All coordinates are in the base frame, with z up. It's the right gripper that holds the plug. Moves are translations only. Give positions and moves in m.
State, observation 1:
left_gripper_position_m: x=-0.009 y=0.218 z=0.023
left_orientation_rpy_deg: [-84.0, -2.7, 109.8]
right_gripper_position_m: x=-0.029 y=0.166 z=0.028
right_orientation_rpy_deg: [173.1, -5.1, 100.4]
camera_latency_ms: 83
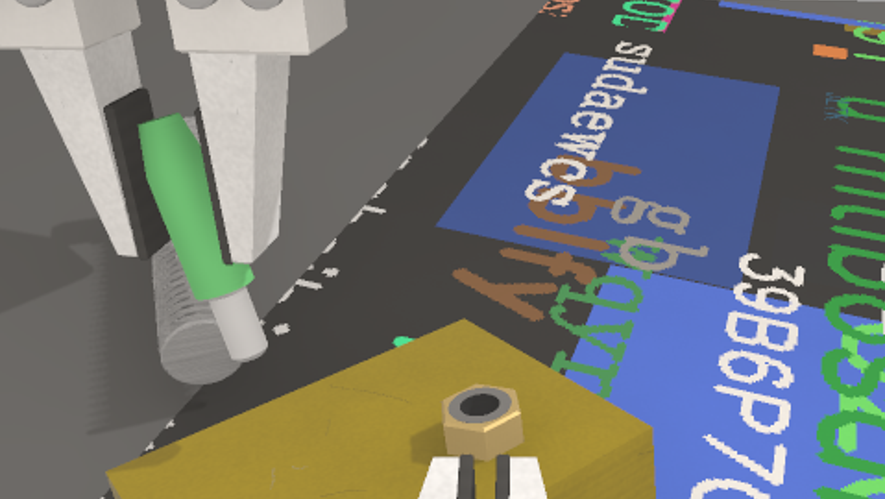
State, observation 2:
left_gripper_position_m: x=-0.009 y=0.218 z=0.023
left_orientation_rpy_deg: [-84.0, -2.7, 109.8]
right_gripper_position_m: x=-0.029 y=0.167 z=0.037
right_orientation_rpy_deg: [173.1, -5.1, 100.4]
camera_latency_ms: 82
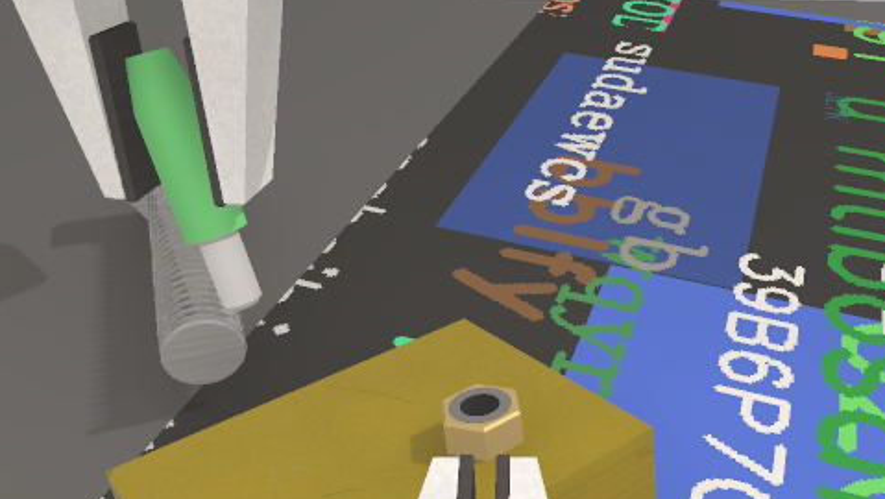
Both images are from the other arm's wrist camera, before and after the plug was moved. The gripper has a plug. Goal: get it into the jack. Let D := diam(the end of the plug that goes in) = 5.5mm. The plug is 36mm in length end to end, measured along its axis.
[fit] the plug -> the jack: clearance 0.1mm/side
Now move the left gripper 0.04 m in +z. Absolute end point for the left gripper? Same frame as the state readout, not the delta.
x=-0.009 y=0.218 z=0.063
